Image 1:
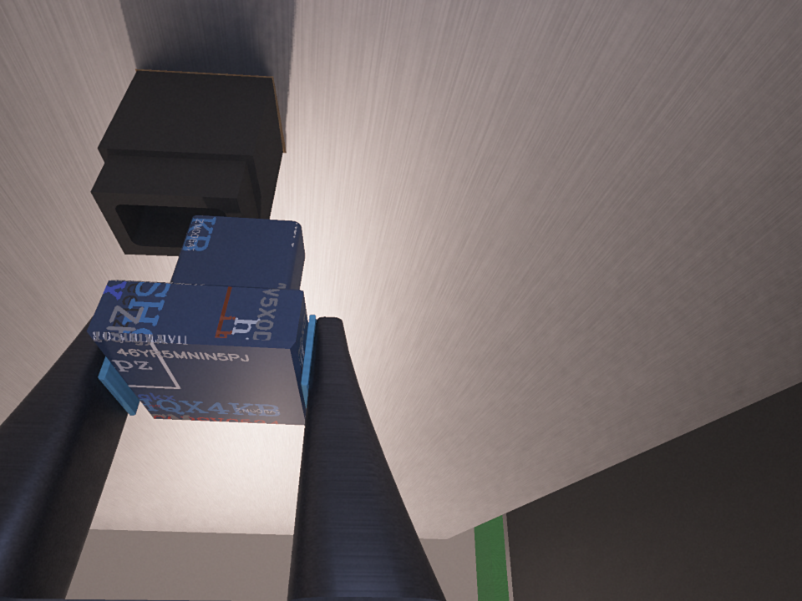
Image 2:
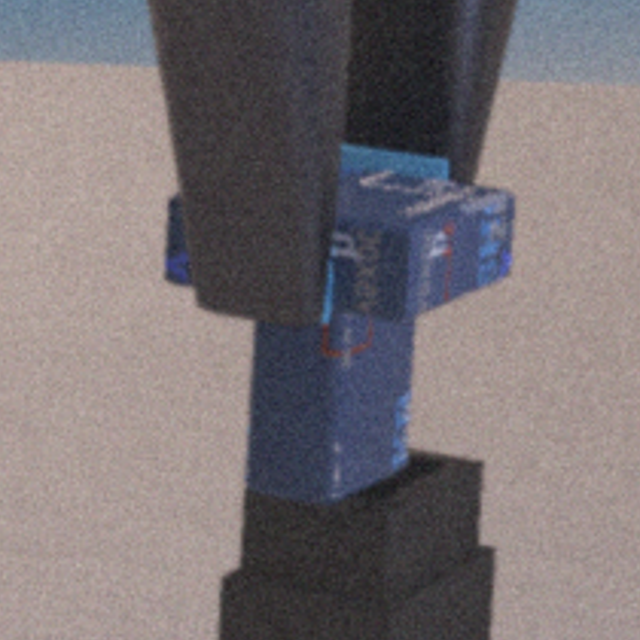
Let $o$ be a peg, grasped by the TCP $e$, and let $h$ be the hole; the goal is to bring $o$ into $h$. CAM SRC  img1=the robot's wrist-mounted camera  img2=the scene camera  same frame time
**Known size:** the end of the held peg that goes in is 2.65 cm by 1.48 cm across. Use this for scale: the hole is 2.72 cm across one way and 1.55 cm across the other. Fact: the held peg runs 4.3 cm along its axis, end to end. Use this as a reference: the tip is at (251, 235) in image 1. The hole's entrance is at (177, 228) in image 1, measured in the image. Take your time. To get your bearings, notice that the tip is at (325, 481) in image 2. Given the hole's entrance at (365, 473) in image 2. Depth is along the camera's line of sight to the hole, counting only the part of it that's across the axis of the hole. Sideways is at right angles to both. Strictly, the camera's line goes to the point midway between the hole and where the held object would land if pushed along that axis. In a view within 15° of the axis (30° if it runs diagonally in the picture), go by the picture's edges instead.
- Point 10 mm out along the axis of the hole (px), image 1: (167, 257)
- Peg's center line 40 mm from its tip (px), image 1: (216, 376)
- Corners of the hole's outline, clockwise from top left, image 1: (112, 203), (224, 208), (236, 249), (133, 245)
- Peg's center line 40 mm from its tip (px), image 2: (343, 208)
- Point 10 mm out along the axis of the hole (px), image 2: (369, 408)
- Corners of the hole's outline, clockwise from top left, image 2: (278, 485), (356, 445), (450, 462), (375, 503)
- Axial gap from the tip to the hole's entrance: 3.8 mm
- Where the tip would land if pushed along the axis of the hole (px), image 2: (324, 507)
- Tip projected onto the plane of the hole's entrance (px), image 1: (254, 224)

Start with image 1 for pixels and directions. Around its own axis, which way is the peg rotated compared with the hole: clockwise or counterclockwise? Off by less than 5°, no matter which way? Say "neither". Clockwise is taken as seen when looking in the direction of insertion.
neither

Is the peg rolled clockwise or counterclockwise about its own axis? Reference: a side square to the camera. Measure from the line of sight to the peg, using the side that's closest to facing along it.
Counterclockwise

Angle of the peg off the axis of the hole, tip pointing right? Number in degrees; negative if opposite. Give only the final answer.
1

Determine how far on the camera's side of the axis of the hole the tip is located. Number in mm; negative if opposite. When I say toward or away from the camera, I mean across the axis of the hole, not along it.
10.0

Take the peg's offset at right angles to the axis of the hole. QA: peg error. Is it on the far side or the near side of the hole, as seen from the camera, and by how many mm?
Near side, 10.0 mm

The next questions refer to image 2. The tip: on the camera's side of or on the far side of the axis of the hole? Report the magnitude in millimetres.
Camera's side, 19.4 mm
